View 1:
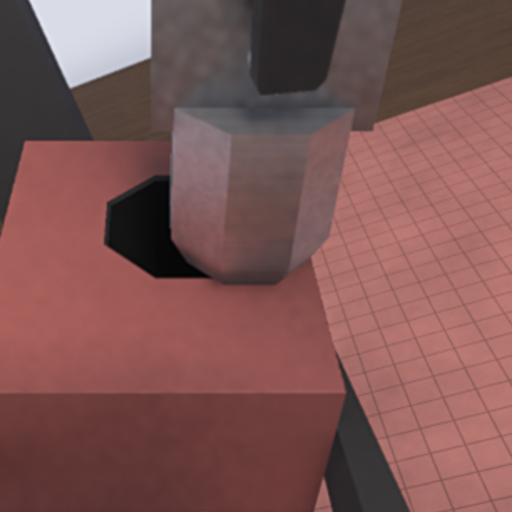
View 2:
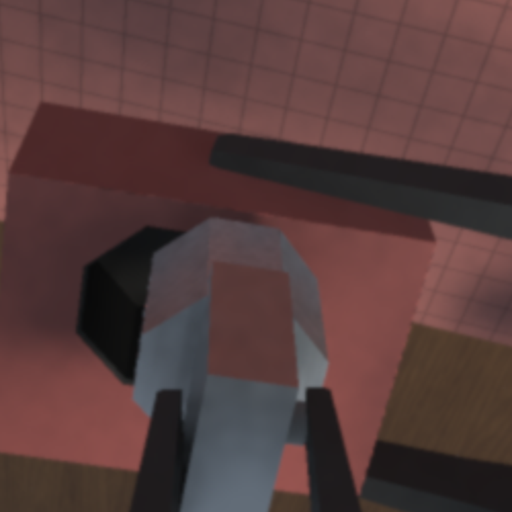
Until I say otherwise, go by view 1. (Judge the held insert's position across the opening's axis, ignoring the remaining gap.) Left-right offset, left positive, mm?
-7.8 mm
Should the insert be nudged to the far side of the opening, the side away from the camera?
Yes
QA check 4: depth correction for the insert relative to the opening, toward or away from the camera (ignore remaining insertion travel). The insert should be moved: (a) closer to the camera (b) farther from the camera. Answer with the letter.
b
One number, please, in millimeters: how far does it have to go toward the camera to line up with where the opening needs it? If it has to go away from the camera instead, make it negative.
-5.6 mm
